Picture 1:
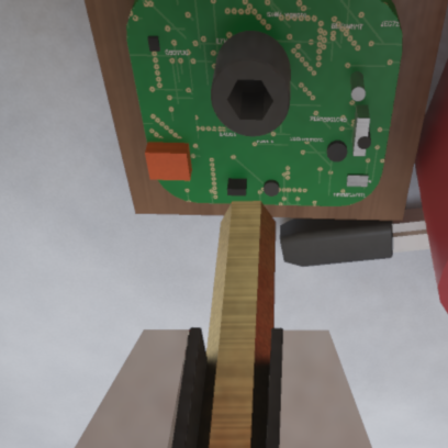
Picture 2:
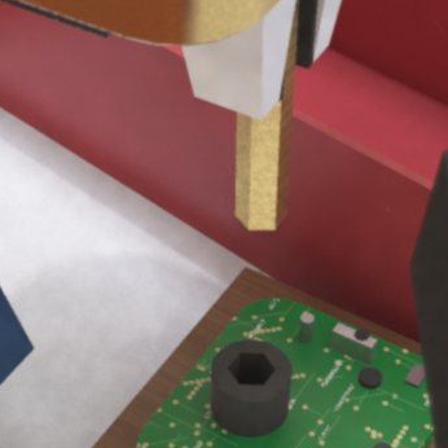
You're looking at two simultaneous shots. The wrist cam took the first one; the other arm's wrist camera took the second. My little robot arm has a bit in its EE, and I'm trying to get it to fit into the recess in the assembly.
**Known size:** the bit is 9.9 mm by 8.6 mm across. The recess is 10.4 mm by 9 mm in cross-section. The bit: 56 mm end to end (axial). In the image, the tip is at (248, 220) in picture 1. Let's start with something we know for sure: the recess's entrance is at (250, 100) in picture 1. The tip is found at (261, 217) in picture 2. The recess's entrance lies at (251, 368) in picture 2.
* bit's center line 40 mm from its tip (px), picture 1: (236, 400)
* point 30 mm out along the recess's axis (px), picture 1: (241, 182)
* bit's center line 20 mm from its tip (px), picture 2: (264, 133)
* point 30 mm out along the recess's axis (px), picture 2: (257, 271)
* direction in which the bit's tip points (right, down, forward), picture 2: [0.04, 0.72, 0.70]
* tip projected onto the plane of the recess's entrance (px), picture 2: (252, 360)
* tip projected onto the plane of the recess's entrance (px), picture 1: (259, 95)
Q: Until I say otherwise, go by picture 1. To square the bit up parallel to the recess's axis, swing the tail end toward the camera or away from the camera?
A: away
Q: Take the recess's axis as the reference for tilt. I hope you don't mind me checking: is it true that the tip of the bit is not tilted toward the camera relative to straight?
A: Yes
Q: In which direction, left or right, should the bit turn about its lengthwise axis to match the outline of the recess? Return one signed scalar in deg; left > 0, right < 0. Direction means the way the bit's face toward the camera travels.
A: -2
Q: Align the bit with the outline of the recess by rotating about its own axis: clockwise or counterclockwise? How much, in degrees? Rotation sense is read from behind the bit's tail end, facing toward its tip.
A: clockwise, 2°
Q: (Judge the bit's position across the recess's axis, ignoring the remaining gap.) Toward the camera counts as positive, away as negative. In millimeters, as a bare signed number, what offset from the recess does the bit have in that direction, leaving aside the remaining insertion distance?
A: 1
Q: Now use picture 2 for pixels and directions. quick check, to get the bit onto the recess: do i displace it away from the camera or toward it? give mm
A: toward the camera, 2 mm
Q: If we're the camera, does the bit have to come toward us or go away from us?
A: toward us
